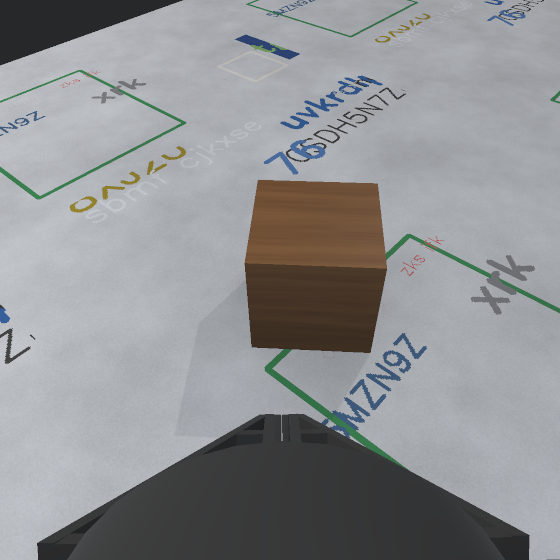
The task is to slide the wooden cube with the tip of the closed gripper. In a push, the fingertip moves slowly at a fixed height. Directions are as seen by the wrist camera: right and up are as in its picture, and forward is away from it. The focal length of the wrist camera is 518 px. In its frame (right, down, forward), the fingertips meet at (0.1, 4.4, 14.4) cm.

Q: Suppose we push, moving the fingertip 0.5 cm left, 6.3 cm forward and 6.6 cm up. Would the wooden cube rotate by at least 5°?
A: Yes.

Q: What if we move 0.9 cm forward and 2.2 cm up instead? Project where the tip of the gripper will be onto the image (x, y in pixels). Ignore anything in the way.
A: (281, 354)

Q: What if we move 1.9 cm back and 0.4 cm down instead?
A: (282, 477)

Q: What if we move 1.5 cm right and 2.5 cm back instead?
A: (348, 470)

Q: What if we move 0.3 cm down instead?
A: (281, 450)

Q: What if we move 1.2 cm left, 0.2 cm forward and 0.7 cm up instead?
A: (240, 409)

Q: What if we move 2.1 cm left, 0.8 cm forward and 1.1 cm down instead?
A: (211, 467)
